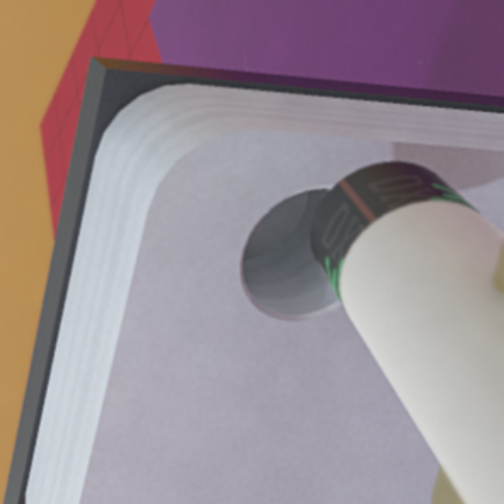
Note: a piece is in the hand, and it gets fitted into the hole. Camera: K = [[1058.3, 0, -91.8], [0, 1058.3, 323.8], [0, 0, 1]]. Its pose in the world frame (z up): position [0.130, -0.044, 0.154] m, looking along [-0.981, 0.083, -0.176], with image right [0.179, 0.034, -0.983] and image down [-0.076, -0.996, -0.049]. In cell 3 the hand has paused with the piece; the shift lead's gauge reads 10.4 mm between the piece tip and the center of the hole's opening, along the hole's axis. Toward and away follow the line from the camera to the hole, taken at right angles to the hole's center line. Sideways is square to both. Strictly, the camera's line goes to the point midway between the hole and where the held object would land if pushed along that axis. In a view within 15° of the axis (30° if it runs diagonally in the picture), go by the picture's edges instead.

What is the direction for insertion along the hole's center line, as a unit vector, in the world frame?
[-0.86, 0.52, 0.00]
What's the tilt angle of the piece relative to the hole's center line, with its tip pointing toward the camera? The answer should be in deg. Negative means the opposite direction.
-11.9
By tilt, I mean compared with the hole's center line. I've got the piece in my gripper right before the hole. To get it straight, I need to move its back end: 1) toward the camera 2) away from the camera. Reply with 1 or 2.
2
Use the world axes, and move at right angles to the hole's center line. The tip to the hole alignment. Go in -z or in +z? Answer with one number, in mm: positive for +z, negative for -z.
0
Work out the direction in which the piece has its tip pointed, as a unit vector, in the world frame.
[-0.83, 0.51, -0.24]
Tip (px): (382, 227)
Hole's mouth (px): (310, 255)
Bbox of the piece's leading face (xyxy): [309, 159, 456, 291]
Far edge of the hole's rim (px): (355, 288)
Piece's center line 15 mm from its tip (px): (431, 287)
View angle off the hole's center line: 36.6 degrees
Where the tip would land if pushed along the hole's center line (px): (332, 192)
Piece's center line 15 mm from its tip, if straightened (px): (471, 289)
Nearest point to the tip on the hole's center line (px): (357, 294)
